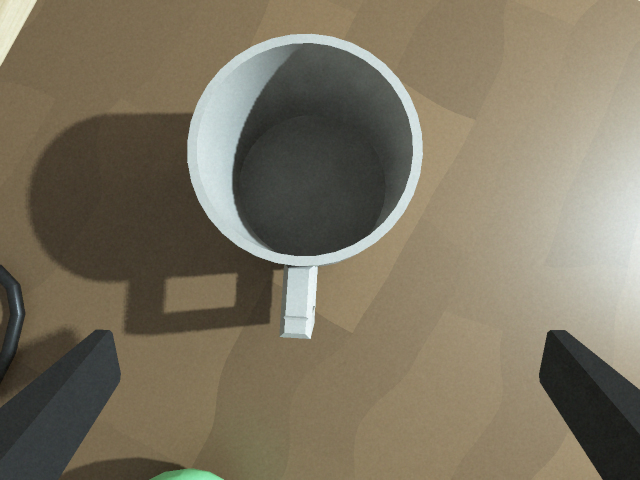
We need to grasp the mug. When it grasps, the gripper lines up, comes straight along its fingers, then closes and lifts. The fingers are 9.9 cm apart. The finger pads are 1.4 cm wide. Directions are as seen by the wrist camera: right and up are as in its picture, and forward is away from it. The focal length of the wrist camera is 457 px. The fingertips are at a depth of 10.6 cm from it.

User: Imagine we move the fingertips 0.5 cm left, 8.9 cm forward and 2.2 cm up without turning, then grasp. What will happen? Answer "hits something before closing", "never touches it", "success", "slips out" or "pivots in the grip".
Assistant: success

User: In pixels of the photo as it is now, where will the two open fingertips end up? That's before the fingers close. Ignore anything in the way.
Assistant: (198, 250) and (429, 249)

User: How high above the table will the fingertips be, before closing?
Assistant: 5.0 cm

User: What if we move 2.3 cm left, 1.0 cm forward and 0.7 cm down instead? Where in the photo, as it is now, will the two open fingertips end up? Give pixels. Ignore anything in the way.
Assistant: (43, 370) and (431, 371)

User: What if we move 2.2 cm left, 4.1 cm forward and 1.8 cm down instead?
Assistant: (105, 378) and (412, 379)
